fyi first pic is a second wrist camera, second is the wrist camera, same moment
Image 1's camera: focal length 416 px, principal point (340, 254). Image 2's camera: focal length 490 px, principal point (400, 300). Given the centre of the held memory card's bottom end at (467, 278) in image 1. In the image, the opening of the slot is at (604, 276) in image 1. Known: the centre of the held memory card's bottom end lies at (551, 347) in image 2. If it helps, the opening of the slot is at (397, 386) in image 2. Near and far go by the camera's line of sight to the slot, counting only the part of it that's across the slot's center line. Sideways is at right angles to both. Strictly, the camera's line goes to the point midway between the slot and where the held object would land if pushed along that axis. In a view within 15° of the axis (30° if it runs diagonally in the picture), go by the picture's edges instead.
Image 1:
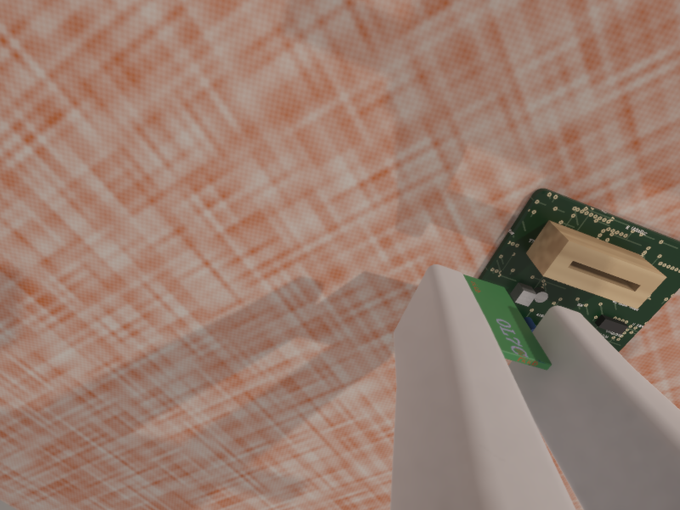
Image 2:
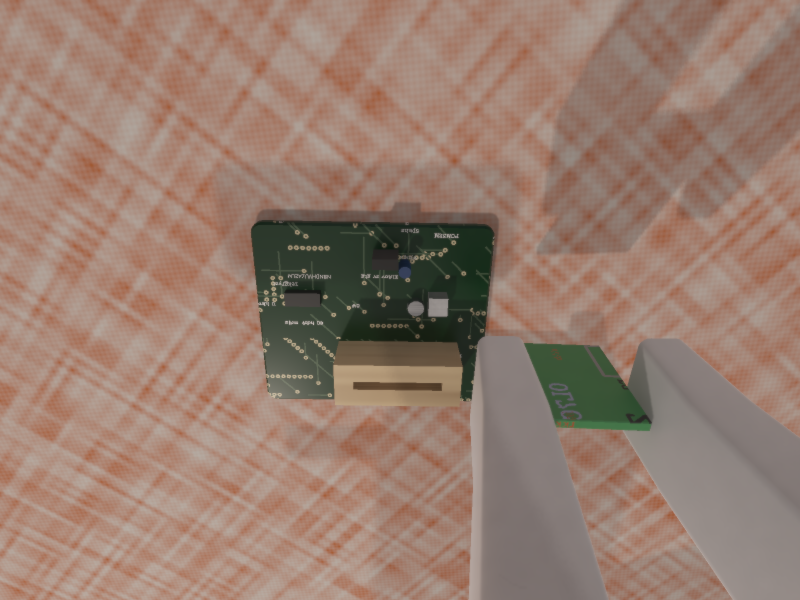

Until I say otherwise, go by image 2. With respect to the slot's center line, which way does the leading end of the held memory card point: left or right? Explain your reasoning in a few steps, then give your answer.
Leading end at (551, 347)
30 mm back along its center line: (587, 418)
If it were straight, that would be at (593, 419)
The difference has a component of 6.2 px left
At about 5.07 px/mm, that's 6.2 / 5.07 = 1.2 mm
Its tail end leans asin(1.2 / 30) = 2° that way, so its leading end points right
So: right
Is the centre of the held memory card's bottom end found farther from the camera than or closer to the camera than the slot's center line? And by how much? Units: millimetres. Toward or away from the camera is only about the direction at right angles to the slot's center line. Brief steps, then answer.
Image 2: leading end at (551, 347), slot at (397, 386)
Image 1: leading end at (467, 278), slot at (604, 276)
Let g be the gap along the axis, d the offset away from image 2's camera, and s the offset to the right in image 2
s ≈ 41.9 mm
In image 2 it looks -10.0 mm out along the axis: 0.55 g + 0.8 d - 0.23 s = -10.0
In image 1 it looks -21.2 mm out along the axis: 0.7 g - 0.44 d - 0.57 s = -21.2
Solving: g = 2.5 mm, d = -2.2 mm
So: closer, 2.2 mm
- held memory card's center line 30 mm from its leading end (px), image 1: (503, 349)
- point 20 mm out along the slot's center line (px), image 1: (645, 318)
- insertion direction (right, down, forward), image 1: [0.02, -0.50, 0.87]
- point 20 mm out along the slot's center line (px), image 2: (397, 433)
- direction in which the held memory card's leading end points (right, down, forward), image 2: [0.04, -0.40, 0.92]
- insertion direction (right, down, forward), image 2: [0.00, -0.40, 0.92]
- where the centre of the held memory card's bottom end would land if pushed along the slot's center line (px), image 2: (548, 342)
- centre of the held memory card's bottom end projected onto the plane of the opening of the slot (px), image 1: (465, 274)
